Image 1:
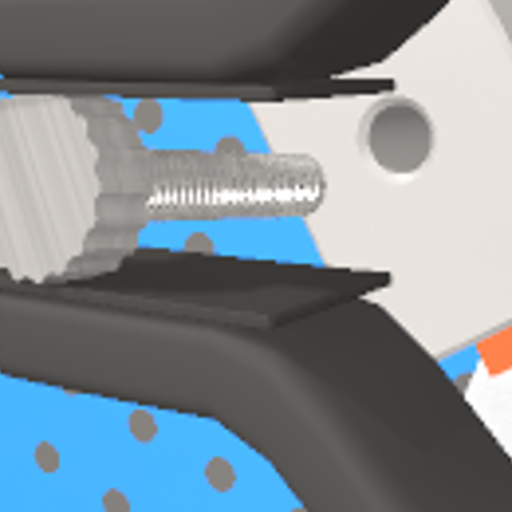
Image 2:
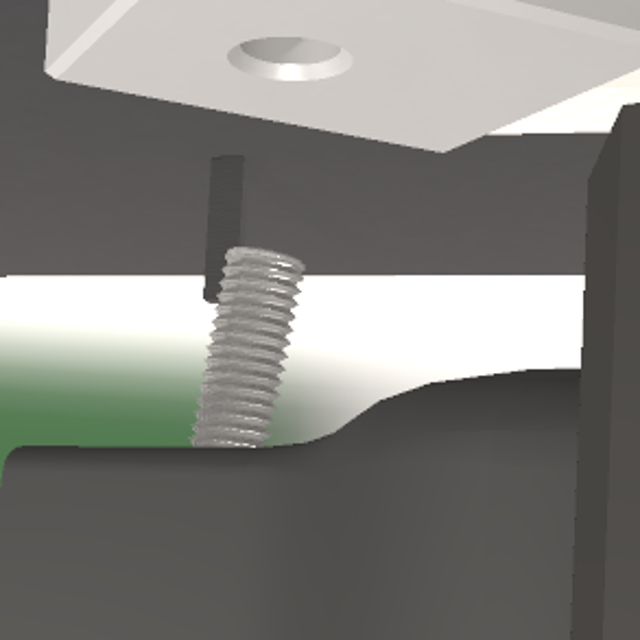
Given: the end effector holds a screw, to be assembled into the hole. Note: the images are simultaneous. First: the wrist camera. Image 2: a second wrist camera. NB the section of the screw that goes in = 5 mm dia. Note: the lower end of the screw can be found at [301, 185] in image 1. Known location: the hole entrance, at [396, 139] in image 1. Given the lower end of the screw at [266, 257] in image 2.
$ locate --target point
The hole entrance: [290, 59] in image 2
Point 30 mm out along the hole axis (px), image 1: [192, 170]
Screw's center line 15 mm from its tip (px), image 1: [172, 185]
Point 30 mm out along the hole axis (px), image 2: [261, 580]
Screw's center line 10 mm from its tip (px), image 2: [233, 419]
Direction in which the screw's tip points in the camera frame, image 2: [0.20, -0.98, 0.08]
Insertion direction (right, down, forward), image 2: [0.06, -1.00, 0.08]
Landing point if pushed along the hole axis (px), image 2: [276, 82]
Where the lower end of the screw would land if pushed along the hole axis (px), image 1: [364, 172]
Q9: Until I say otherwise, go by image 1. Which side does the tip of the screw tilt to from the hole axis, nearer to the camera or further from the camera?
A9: Nearer
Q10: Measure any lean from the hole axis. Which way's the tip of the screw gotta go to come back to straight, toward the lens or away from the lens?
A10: Away
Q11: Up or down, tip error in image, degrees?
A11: Down 6°
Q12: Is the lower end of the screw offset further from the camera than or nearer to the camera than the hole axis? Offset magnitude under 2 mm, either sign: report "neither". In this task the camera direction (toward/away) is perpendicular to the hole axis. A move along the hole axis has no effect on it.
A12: Further
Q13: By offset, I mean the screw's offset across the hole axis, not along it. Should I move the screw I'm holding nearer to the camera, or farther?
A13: I should move it nearer.
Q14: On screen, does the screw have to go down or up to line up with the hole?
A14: Up
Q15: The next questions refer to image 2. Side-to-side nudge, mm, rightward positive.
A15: 0.7 mm
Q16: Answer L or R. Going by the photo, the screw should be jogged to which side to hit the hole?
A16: R
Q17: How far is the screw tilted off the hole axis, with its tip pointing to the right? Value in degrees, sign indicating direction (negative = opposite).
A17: 8
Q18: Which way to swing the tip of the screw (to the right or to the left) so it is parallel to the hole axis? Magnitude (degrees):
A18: 8 deg left
